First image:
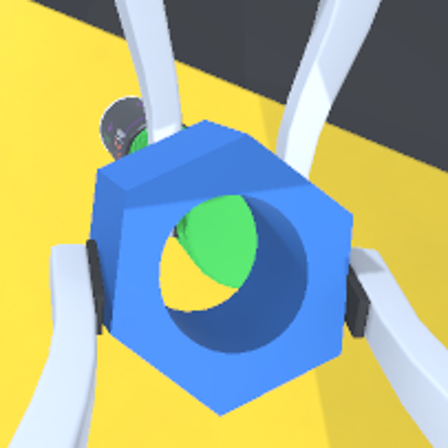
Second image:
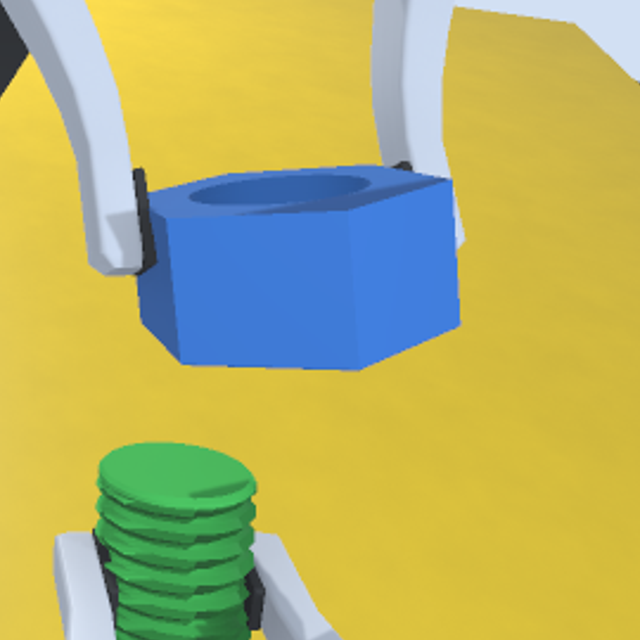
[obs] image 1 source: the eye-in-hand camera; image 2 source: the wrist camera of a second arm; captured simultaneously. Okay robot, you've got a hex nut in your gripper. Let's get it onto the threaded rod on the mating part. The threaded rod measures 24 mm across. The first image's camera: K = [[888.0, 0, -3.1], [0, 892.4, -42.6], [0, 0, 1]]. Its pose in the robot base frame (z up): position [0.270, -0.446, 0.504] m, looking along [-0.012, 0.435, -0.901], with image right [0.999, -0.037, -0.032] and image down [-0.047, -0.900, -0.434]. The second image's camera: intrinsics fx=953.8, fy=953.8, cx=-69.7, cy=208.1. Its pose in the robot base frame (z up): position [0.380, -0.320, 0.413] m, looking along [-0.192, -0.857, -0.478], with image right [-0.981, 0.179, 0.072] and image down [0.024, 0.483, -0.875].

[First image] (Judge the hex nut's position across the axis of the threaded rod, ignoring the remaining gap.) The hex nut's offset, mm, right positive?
-15 mm
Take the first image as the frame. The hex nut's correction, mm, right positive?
15 mm
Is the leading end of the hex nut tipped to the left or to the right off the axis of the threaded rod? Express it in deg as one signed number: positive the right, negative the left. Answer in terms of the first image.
-8
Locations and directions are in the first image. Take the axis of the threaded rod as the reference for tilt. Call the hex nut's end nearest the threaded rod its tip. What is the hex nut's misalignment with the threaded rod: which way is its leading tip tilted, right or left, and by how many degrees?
Left, 8 degrees
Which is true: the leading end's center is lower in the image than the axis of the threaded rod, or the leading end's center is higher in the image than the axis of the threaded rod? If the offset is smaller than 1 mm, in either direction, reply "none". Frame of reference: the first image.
higher
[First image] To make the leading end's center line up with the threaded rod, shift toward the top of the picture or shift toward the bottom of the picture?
down
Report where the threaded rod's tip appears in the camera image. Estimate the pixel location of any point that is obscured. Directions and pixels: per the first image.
(243, 233)
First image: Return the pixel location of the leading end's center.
(191, 241)
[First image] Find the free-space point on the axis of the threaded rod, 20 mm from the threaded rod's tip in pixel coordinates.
(271, 259)
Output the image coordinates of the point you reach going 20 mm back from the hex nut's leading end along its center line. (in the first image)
(233, 272)
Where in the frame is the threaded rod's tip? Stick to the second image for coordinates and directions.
(175, 468)
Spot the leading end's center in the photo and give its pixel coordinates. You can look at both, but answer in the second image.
(288, 325)
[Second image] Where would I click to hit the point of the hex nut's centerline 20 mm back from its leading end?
(277, 191)
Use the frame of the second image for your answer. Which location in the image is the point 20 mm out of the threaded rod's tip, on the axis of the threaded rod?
(179, 339)
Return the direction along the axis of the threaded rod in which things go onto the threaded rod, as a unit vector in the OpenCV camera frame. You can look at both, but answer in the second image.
[0.00, 0.99, 0.12]
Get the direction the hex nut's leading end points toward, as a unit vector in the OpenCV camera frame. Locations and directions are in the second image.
[0.13, 0.98, 0.14]
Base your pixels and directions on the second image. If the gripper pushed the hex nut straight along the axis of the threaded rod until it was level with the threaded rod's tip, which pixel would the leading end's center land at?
(281, 472)
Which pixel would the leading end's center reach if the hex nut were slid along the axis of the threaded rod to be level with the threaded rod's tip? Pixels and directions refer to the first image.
(169, 214)
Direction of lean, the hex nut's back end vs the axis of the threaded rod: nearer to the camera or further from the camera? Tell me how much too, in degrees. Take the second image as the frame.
nearer, 3°
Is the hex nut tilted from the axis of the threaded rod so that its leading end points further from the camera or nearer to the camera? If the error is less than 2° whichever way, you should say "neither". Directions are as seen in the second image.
further
